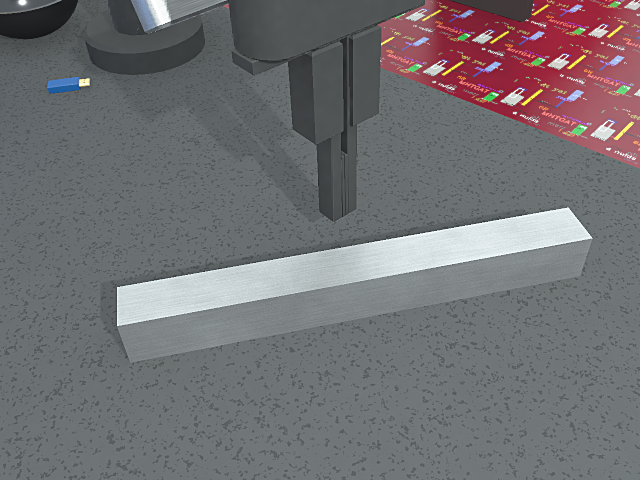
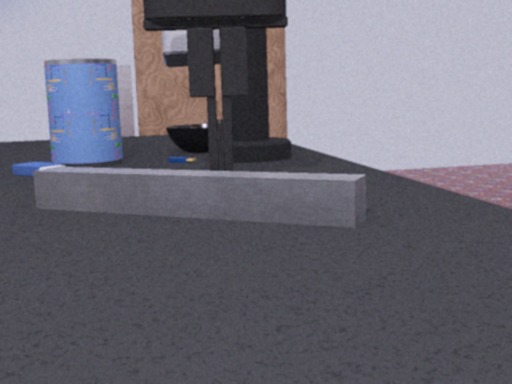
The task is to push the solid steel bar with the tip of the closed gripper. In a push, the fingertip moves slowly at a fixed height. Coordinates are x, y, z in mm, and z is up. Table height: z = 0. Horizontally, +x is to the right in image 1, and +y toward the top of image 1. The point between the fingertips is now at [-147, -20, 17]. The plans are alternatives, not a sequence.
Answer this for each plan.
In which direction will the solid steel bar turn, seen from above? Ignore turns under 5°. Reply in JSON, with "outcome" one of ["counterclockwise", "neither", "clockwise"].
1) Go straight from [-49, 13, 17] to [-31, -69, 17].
{"outcome": "clockwise"}
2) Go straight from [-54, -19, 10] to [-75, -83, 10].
{"outcome": "clockwise"}
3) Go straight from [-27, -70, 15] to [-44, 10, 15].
{"outcome": "counterclockwise"}
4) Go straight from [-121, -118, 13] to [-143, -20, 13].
{"outcome": "counterclockwise"}
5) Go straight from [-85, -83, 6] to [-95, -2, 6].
{"outcome": "counterclockwise"}
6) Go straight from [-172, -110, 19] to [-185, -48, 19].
{"outcome": "clockwise"}
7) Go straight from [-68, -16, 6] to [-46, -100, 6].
{"outcome": "clockwise"}
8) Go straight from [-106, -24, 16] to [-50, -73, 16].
{"outcome": "clockwise"}
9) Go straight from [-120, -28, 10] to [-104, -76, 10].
{"outcome": "clockwise"}
